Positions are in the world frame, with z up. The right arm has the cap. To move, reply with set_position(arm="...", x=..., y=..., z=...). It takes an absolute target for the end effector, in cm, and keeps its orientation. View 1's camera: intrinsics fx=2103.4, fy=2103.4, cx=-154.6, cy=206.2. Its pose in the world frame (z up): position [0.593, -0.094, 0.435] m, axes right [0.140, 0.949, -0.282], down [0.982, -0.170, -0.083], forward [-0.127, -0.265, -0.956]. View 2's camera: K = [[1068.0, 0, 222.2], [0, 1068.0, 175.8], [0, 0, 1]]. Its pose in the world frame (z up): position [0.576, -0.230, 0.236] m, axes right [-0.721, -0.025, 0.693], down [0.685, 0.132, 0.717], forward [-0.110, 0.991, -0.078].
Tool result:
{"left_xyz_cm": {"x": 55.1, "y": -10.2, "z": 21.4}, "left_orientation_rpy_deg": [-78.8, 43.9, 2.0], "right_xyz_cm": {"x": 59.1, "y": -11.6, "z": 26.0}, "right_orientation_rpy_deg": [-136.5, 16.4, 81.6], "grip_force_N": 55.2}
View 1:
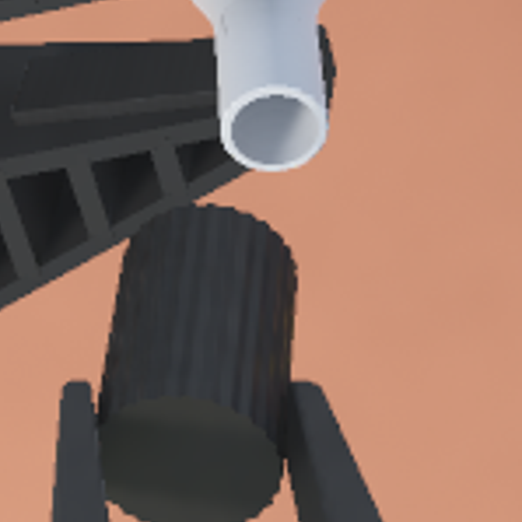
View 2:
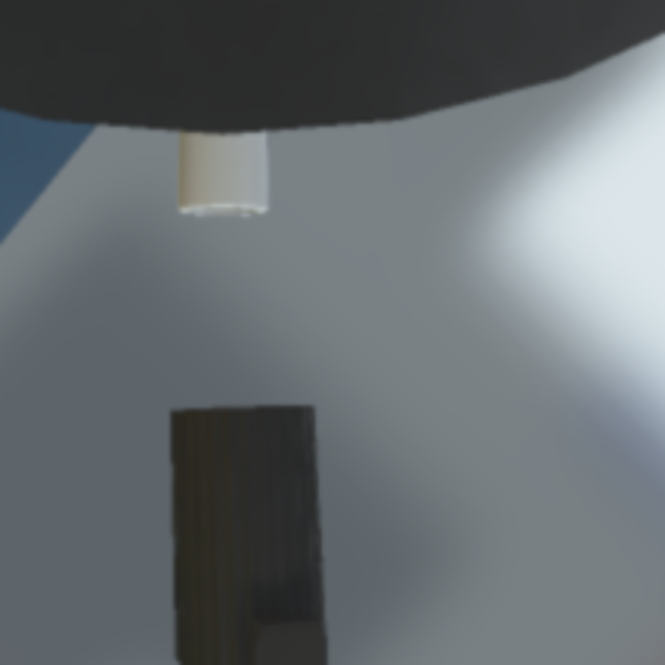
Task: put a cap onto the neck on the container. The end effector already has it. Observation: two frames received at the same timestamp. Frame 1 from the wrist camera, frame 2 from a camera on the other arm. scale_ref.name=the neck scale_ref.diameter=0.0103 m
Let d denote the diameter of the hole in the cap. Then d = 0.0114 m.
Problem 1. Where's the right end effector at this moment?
{"x": 59.1, "y": -11.6, "z": 26.0}
